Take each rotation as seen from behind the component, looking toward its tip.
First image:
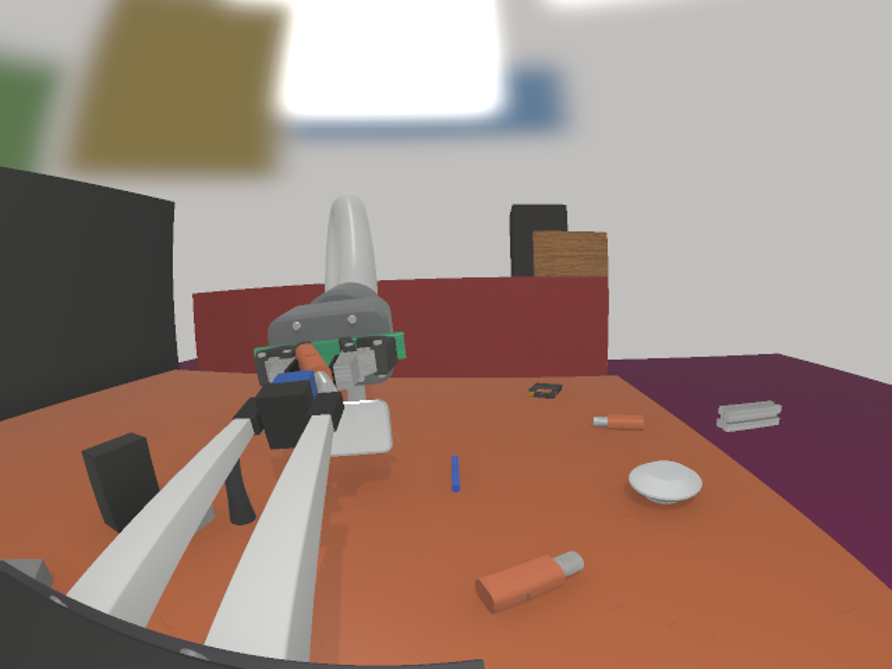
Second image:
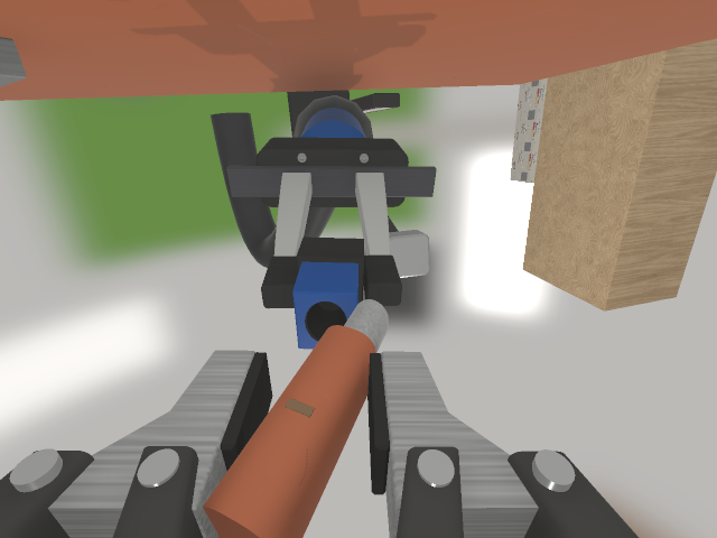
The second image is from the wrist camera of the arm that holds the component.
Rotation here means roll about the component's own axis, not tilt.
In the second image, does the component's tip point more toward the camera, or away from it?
Away
